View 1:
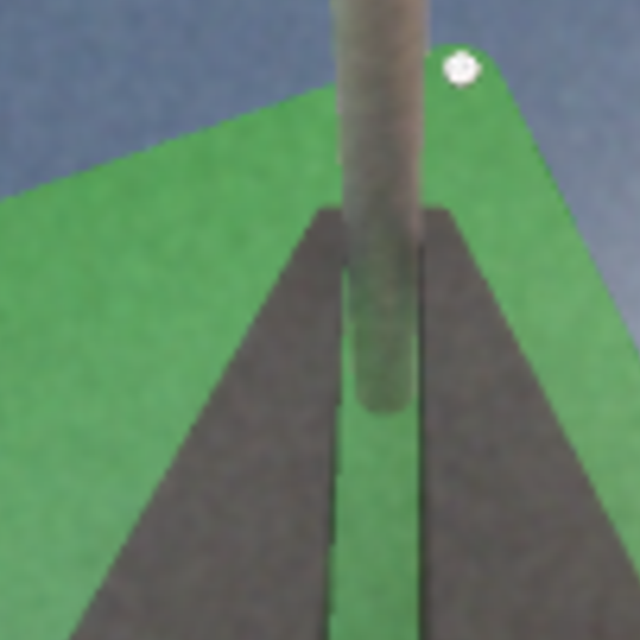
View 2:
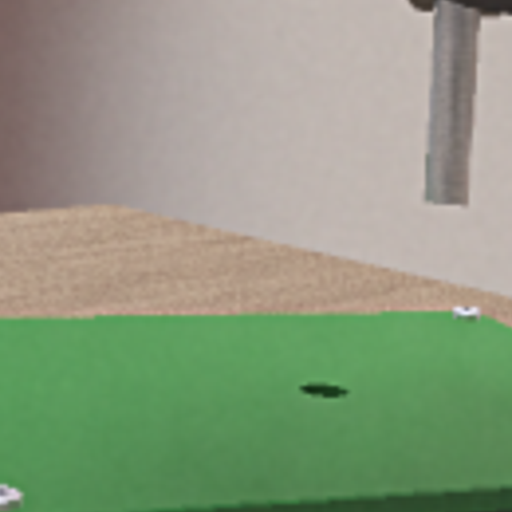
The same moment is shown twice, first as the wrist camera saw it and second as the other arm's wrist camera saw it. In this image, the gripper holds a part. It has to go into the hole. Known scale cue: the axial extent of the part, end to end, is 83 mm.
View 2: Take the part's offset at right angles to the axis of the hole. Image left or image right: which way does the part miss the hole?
Image right
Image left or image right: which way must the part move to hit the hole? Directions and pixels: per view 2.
Image left
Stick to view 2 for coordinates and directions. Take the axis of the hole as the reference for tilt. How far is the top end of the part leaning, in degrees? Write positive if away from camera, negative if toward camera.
+6.7°
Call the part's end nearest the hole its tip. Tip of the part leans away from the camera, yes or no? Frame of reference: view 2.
No
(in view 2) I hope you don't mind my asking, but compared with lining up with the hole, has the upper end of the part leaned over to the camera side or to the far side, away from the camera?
Far side
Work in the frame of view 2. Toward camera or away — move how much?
5.8 mm toward the camera.
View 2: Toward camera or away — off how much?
5.8 mm away from the camera.
